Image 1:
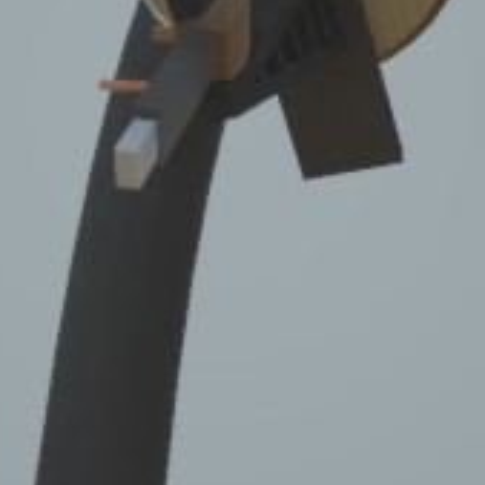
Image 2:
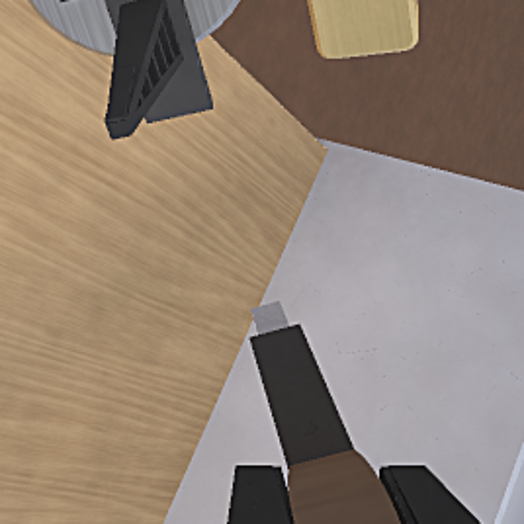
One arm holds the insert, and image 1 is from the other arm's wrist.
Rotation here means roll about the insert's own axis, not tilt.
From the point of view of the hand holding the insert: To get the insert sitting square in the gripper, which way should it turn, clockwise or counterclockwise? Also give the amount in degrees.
Clockwise, 17 degrees
